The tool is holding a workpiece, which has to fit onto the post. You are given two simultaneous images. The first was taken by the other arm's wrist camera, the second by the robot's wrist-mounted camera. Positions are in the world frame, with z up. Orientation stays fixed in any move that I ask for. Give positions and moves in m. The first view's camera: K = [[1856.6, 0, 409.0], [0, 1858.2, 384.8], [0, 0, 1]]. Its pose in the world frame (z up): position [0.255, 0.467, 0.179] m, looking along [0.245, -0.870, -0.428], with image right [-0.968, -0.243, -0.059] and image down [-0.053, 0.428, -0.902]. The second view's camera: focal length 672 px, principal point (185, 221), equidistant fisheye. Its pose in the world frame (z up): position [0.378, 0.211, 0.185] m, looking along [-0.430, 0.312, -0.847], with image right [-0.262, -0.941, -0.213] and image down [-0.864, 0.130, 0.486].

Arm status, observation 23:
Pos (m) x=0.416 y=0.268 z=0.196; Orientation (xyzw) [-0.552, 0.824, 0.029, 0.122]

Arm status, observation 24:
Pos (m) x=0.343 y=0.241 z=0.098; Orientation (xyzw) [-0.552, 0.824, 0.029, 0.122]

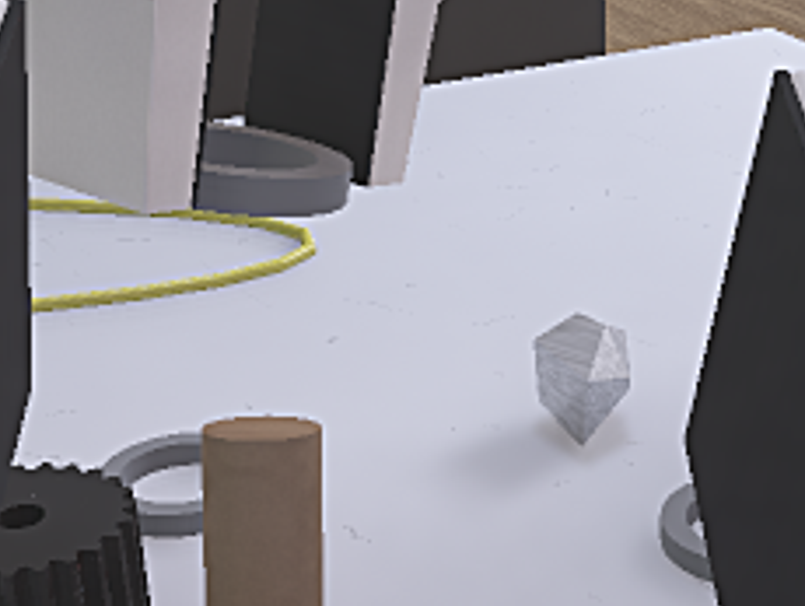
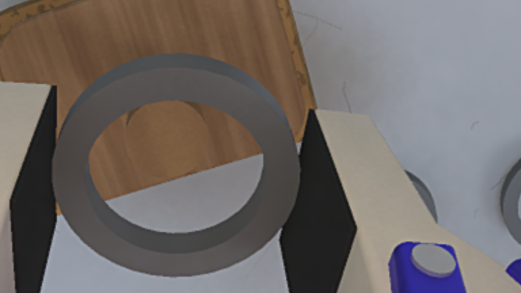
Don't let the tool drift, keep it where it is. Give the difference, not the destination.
x=0.000 y=0.000 z=0.000
